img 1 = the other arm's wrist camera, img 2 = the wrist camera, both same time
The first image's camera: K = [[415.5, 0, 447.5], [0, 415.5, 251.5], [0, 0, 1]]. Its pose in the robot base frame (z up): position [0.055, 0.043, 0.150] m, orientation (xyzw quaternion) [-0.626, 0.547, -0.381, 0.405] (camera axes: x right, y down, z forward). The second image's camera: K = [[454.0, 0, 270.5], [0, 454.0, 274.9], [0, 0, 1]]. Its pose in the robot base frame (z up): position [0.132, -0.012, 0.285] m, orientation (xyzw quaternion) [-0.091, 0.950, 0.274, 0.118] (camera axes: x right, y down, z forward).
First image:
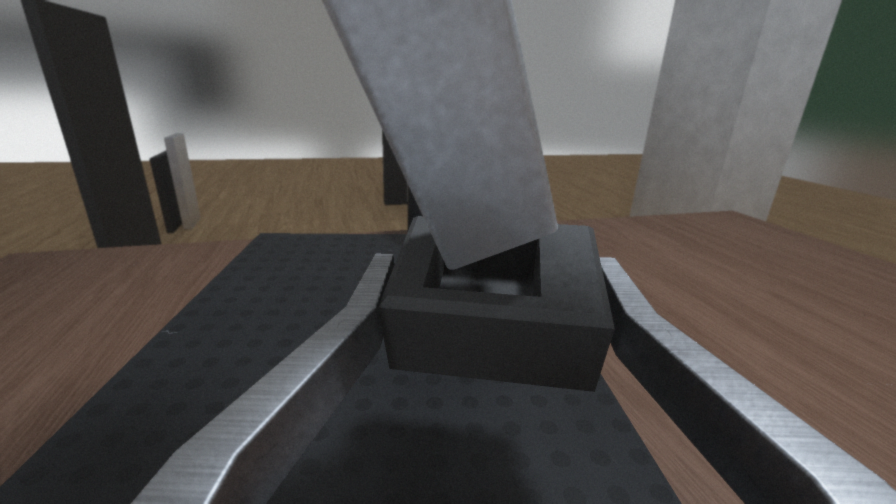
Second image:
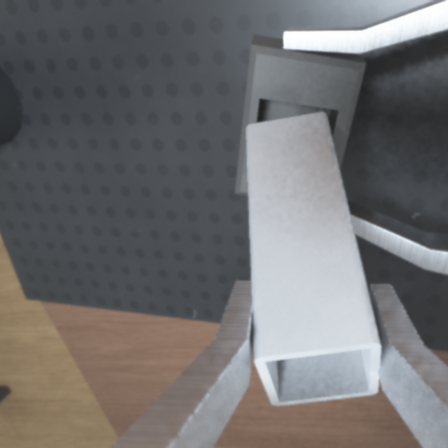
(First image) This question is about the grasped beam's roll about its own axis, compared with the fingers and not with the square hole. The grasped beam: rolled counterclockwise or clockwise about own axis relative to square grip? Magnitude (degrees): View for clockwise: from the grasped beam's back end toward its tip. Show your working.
Across its tip, its midline runs from (439, 237) to (540, 199)
Square in the fingers, that would run from (438, 232) to (542, 203)
So it's rolled about 9° counterclockwise
Final answer: 9 degrees counterclockwise
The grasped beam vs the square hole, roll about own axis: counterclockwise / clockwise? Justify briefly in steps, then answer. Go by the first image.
Across its tip, its midline runs from (439, 237) to (540, 199)
Matched to the square hole, that would run from (439, 227) to (543, 208)
So it's rolled about 18° counterclockwise
Final answer: counterclockwise
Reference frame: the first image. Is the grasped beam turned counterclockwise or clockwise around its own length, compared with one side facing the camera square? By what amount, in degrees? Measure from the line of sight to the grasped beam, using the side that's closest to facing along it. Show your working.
Across its tip, its midline runs from (439, 237) to (540, 199)
Square to the camera, that would run from (439, 235) to (541, 200)
So it's rolled about 3° counterclockwise
Final answer: 3 degrees counterclockwise
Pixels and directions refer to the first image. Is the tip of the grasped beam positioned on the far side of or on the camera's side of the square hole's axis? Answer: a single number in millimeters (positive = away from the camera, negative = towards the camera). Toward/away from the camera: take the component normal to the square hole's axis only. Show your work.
The first image: tip at (489, 218), square hole at (485, 255)
The second image: tip at (290, 152), square hole at (292, 143)
Let g be the gap along the axis, d the offset away from the first image's camera, and s the offset to the right in the first image
s ≈ 0.7 mm
In the first image it looks 10.4 mm out along the axis: 0.78 g + 0.62 d = 10.4
In the second image it looks -1.1 mm across the axis (right is positive): -0.98 d + 0.2 s = -1.1
Solving: g = 12.3 mm, d = 1.3 mm
Final answer: 1.3
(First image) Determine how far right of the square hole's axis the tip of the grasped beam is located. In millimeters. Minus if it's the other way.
0.7
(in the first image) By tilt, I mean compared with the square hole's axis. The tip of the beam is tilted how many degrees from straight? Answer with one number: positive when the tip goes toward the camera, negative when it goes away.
-5°
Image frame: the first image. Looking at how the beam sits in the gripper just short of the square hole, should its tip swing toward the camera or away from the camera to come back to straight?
Its tip should swing 5° toward the camera.
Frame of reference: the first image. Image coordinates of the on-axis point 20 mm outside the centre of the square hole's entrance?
(487, 196)
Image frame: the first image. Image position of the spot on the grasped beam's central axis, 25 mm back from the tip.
(462, 139)
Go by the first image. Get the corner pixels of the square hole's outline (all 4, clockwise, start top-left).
(441, 222), (539, 228), (541, 297), (422, 287)
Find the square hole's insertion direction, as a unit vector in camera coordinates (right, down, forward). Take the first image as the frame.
[0.03, 0.79, 0.61]
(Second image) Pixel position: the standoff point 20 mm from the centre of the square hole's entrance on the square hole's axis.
(294, 161)
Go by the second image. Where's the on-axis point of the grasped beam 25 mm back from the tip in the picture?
(296, 195)
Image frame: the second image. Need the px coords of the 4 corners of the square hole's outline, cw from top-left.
(259, 98), (338, 110), (322, 184), (249, 174)
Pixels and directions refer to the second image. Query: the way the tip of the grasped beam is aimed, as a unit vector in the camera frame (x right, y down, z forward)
[-0.06, -0.78, 0.62]
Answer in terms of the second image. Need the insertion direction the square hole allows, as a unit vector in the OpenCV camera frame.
[0.01, -0.57, 0.82]
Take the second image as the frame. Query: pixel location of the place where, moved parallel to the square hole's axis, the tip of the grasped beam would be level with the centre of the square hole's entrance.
(289, 141)
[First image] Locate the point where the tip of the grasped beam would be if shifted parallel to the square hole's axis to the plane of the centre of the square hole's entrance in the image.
(488, 252)
